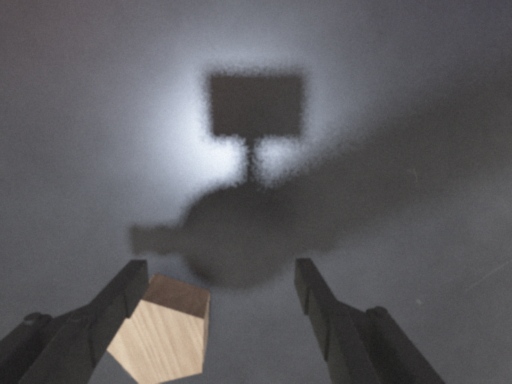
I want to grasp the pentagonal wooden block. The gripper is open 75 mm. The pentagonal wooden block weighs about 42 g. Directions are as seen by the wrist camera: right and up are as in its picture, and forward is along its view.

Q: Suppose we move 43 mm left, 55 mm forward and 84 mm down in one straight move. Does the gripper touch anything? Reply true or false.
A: true

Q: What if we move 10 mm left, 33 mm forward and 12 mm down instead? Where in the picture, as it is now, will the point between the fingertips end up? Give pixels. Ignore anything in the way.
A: (212, 275)
